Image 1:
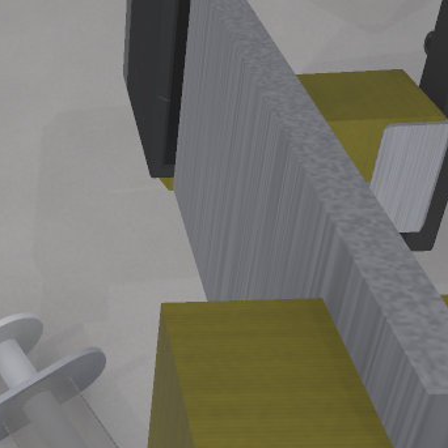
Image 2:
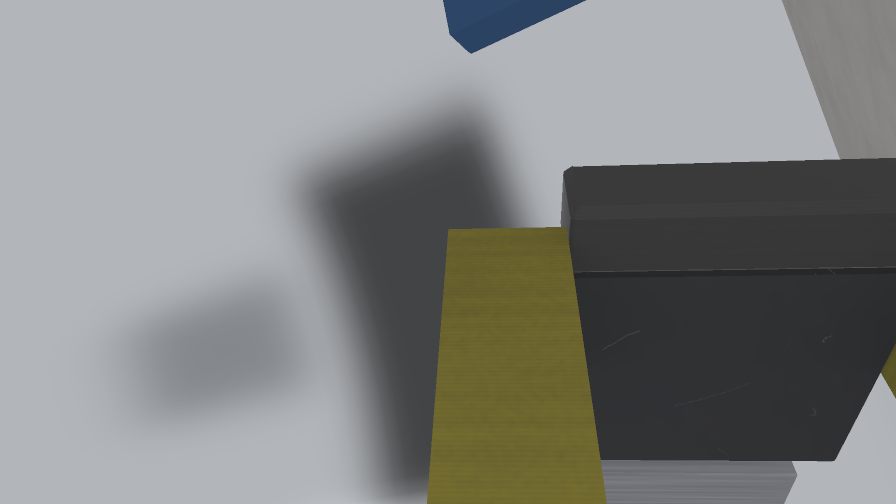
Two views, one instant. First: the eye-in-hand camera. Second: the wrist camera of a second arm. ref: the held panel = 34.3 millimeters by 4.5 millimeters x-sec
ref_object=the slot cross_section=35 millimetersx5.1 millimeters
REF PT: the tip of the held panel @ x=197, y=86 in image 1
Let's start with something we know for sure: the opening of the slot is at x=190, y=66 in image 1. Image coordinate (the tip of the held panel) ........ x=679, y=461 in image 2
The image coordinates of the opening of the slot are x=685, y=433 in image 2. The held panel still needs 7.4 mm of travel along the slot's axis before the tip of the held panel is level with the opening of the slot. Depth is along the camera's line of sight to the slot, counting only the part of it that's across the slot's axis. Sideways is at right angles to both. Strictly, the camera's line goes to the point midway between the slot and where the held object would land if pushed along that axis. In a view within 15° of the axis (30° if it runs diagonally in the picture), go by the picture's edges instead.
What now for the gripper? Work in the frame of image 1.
It's lined up and straight, so slide it straight in.

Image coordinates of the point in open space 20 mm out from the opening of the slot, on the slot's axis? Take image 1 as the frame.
x=213, y=122

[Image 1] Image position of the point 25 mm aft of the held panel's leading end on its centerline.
x=230, y=165

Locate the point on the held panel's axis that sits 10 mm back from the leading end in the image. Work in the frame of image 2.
x=670, y=495

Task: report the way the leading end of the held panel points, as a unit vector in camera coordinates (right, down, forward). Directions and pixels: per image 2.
[-0.06, -0.77, -0.63]

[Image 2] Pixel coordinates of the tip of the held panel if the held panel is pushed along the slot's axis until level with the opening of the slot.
x=687, y=432

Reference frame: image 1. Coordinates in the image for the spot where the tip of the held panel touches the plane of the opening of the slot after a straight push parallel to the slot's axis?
x=189, y=67
